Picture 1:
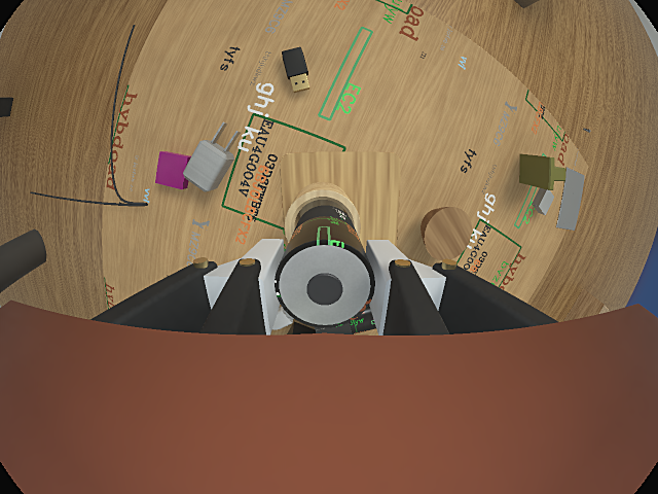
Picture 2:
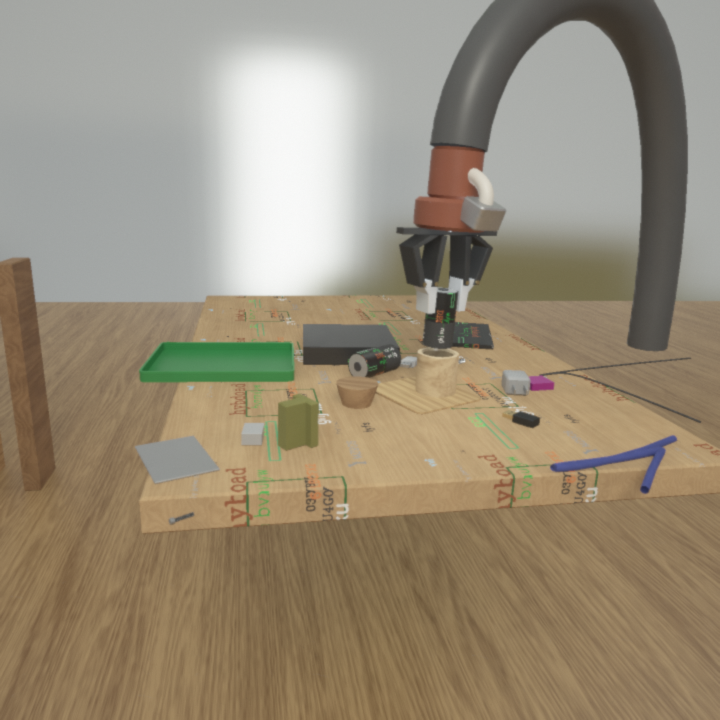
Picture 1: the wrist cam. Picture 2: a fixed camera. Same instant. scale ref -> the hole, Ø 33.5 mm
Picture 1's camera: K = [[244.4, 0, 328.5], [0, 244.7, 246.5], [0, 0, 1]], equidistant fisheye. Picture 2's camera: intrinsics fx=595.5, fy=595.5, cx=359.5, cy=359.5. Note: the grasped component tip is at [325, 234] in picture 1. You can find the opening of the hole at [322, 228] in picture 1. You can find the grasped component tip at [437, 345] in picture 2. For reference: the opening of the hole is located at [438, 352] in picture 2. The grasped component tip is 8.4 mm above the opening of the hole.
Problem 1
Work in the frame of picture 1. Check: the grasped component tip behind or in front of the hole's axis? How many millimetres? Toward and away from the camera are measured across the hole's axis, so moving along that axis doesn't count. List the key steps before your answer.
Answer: Picture 1: leading end at [325, 234], hole at [322, 228]
Picture 2: leading end at [437, 345], hole at [438, 352]
Let g be the gap along the axis, d the offset away from picture 1's camera, and s the offset to the right in picture 1
s ≈ 1.2 mm
In picture 1 it looks 3.5 mm out along the axis: 0.28 g + 0.96 d - 0.01 s = 3.5
In picture 2 it looks 8.1 mm out along the axis: 0.97 g + 0.19 d - 0.18 s = 8.1
Solving: g = 8.3 mm, d = 1.2 mm
=> Behind, 1.2 mm
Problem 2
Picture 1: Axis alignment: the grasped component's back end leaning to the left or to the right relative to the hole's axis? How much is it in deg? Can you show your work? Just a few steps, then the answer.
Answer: Leading end at [325, 234]
50 mm back along its center line: [324, 273]
If it were straight, that would be at [328, 276]
The difference has a component of 3.4 px to the left
At about 2.75 px/mm, that's 3.4 / 2.75 = 1.2 mm
Its back end leans asin(1.2 / 50) = 1° that way, so its leading end points to the right
=> Left, 1 deg
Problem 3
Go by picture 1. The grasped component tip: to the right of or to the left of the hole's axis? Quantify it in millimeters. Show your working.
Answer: Leading end at [325, 234], hole at [322, 228]
Gap along the axis ≈ 8.4 mm
Pushed straight in, it lands at [324, 230]
Its miss has a component of 2.1 px to the right
Scale that way ≈ 1.7 px/mm
Offset = 2.1 / 1.7 = 1.2 mm
=> Right, 1.2 mm
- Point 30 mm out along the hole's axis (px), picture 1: [323, 246]
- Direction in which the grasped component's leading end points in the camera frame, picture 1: [-0.01, -0.33, 0.94]
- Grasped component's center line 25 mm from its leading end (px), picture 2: [439, 322]
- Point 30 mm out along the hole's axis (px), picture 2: [440, 325]
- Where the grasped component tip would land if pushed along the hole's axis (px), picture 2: [436, 352]
